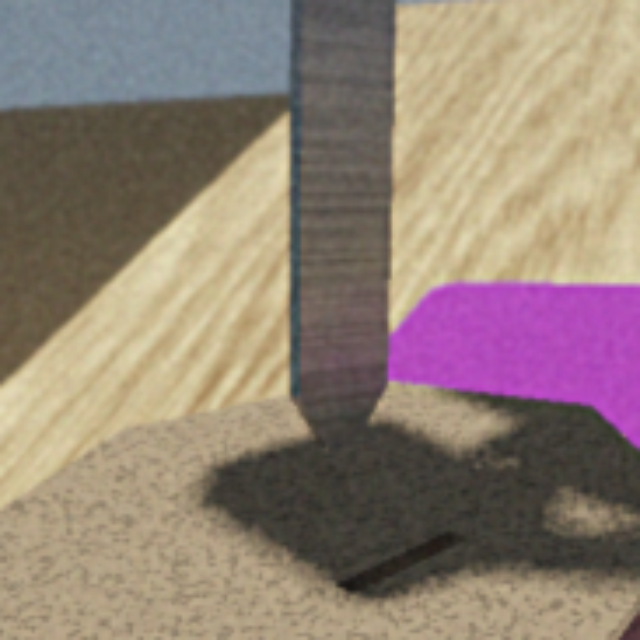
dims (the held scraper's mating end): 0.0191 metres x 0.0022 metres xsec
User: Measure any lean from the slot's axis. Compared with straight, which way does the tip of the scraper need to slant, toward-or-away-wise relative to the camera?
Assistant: Away from the camera

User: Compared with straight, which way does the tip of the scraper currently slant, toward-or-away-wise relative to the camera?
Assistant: Toward the camera

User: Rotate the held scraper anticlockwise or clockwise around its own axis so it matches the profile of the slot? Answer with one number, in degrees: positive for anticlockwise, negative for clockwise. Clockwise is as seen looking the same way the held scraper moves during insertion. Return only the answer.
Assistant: -13

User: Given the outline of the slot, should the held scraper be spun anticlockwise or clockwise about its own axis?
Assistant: Clockwise

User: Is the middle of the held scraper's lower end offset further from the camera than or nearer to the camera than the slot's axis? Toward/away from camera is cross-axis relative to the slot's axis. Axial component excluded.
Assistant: Further

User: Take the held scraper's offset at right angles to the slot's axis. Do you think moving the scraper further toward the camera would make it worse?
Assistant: No

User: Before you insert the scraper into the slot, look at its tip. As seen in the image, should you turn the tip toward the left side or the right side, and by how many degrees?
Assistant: The right side, 9 degrees

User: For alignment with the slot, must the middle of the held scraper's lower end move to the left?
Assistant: No

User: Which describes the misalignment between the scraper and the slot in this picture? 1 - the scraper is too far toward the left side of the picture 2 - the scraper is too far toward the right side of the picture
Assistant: 1
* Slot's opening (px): [403, 561]
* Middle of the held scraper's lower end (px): [339, 445]
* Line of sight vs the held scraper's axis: 80°
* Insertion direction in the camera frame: [0.09, 0.85, 0.52]
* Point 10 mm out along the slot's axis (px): [395, 497]
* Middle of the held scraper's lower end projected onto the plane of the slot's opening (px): [350, 525]
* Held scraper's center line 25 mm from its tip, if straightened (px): [314, 276]
